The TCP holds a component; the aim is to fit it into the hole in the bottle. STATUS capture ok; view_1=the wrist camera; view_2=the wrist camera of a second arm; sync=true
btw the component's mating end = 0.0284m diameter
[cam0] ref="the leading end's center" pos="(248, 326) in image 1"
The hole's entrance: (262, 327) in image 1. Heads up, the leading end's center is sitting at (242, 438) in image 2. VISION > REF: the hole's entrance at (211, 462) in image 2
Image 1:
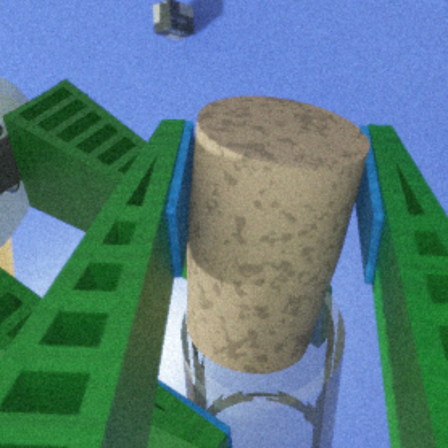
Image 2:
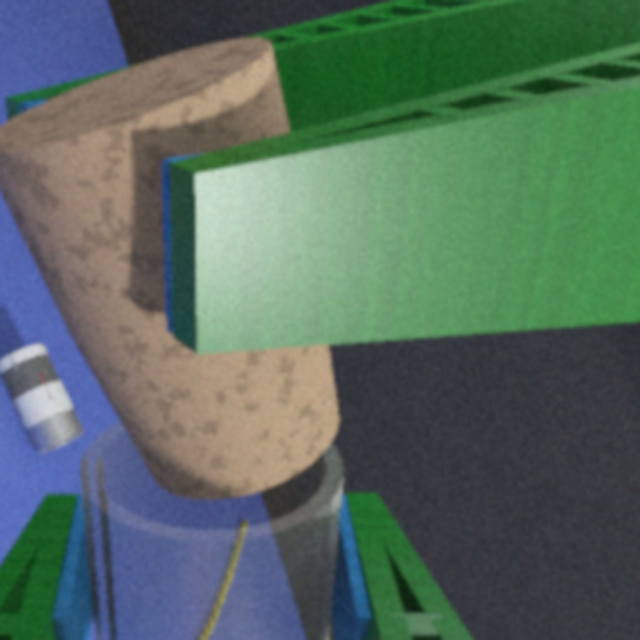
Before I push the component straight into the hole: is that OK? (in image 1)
Not yet. Swing the component's rear end 8° to the left and 15° nearer to the camera, pivoting on its leading end. Move the component 2.8 mm to the right and 2.7 mm further from the camera. Then guide it straight in.
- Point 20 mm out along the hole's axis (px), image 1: (263, 259)
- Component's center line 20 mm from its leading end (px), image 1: (264, 236)
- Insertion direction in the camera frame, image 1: [0.00, 0.84, 0.54]
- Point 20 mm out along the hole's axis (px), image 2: (211, 312)
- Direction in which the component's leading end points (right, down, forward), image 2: [0.30, 0.81, 0.51]
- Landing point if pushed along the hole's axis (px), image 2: (242, 465)
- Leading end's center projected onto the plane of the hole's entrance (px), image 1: (248, 339)
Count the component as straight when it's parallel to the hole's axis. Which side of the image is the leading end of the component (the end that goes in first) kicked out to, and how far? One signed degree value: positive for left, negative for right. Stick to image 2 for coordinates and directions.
-17°
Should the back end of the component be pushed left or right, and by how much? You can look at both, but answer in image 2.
Right, 17°
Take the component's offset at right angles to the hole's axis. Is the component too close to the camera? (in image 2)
Yes.
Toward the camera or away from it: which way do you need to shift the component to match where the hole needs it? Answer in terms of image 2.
Away
